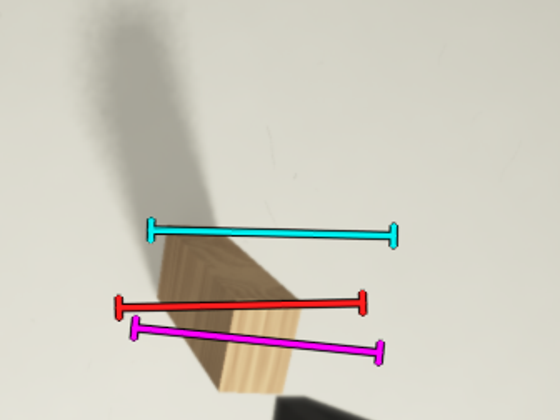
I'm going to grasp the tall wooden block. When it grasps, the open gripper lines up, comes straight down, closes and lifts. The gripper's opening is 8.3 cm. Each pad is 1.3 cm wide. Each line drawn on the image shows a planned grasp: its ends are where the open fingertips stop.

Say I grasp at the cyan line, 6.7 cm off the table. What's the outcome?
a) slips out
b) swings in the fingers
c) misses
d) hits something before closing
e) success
c
